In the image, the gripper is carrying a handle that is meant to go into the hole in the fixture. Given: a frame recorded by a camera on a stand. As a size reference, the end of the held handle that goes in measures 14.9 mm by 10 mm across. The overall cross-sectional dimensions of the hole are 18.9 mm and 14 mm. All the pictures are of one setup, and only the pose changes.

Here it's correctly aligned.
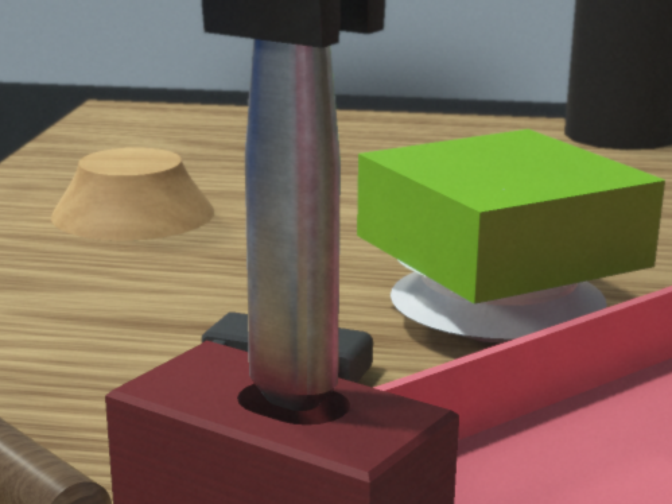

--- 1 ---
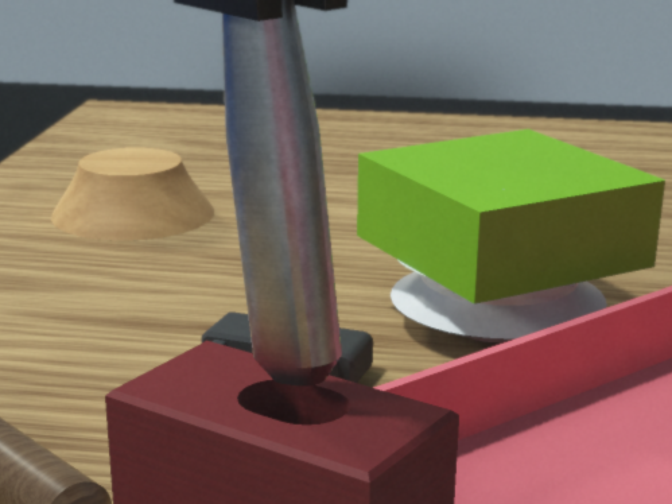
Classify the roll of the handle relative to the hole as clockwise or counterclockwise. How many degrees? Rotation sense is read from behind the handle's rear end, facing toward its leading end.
1.0 degrees counterclockwise

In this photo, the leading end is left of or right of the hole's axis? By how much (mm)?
1 mm right

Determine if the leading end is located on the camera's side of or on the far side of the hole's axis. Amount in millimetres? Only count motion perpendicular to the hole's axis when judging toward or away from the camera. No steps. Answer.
2 mm to the far side

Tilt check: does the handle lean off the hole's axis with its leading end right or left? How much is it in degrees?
5.9 degrees right
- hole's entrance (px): (293,401)
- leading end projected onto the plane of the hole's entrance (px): (300,395)

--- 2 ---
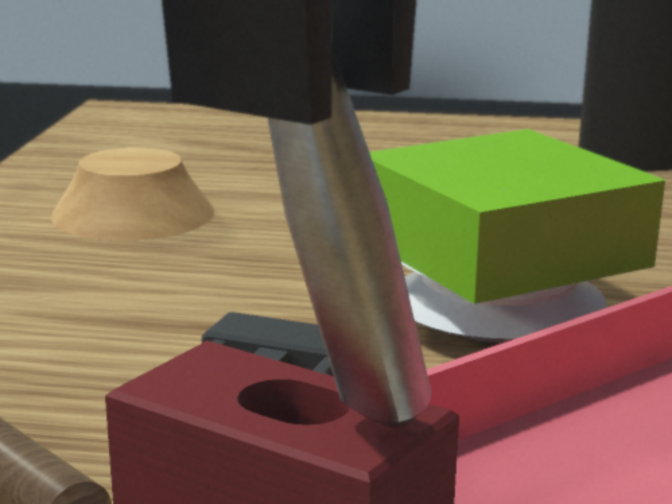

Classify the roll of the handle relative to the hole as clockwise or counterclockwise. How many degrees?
4.8 degrees clockwise

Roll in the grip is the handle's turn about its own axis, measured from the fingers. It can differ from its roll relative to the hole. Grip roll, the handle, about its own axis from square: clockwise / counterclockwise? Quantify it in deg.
4.8 degrees clockwise

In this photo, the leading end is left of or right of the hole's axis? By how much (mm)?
15 mm right

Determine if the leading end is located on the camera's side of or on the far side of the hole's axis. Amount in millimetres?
9 mm to the camera's side

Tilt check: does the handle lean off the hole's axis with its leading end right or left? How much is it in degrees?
12.5 degrees right
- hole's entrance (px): (293,401)
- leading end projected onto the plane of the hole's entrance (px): (389,426)

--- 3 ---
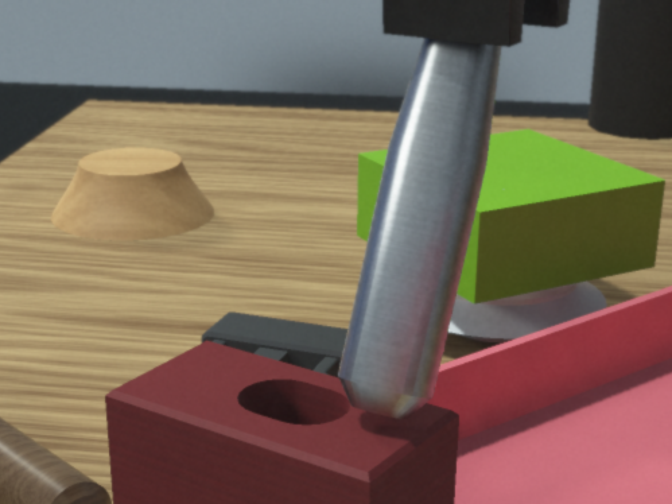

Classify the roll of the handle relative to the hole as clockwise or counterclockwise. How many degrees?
12.7 degrees counterclockwise

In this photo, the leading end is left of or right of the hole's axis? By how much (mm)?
13 mm right

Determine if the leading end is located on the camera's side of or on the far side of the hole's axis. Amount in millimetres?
9 mm to the camera's side

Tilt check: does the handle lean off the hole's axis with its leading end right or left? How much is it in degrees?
11.8 degrees left
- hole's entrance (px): (293,401)
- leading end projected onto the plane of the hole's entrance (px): (378,427)

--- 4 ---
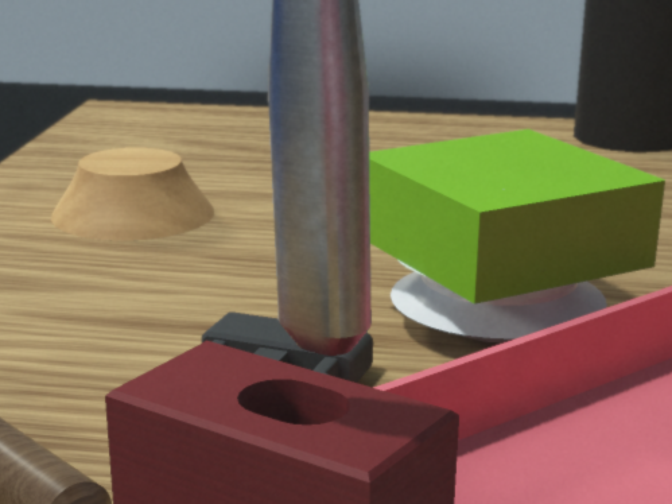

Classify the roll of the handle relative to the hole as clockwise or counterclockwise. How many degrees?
0.0 degrees

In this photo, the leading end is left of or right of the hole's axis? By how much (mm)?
5 mm right

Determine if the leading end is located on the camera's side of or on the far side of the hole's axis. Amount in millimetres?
3 mm to the camera's side

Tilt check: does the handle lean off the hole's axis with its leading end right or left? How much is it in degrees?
1.9 degrees right
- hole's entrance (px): (293,401)
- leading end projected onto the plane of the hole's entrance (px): (324,410)
